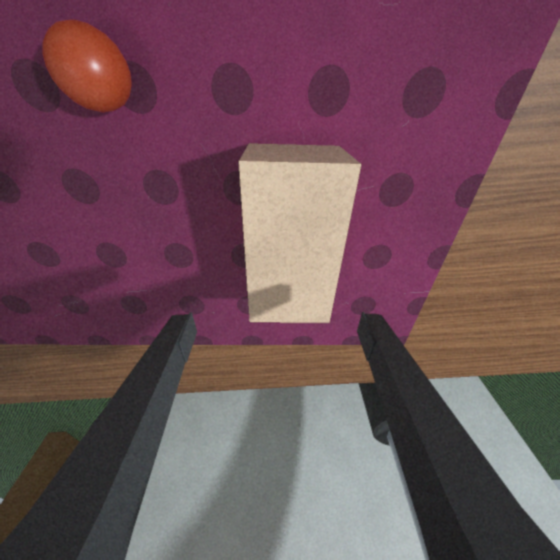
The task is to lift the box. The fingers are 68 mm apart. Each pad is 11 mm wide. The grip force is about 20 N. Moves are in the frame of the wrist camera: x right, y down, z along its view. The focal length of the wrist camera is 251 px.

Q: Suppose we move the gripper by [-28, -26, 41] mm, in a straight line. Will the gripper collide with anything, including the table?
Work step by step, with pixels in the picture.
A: Path of the gripper's tip: [277, 321] to [229, 265]
Height above the table: 82 mm to 33 mm
After 43 mm, a finger hits the box at [301, 267].
Answer: Yes

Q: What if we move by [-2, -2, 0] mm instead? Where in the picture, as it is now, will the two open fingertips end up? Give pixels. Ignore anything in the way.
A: [191, 317] and [355, 317]

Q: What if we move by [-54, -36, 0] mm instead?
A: [64, 235] and [230, 235]

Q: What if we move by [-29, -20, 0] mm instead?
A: [124, 274] and [288, 274]

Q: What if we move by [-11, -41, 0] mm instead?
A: [167, 222] and [331, 223]

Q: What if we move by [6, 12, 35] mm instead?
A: [227, 332] and [350, 332]

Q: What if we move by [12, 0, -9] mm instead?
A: [217, 326] and [397, 325]

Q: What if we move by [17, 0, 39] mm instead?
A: [248, 310] and [367, 310]

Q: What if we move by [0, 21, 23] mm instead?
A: [210, 357] and [344, 356]
